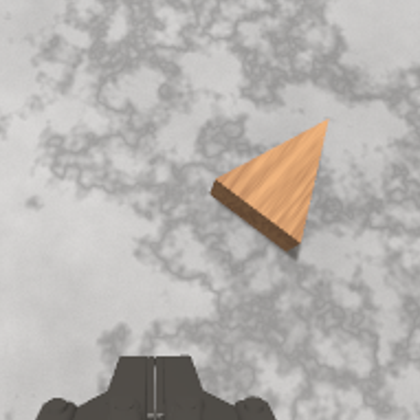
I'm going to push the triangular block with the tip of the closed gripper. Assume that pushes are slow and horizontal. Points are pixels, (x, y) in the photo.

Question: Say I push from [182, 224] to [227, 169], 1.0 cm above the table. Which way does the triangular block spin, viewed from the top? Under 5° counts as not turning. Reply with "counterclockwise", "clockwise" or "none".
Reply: clockwise
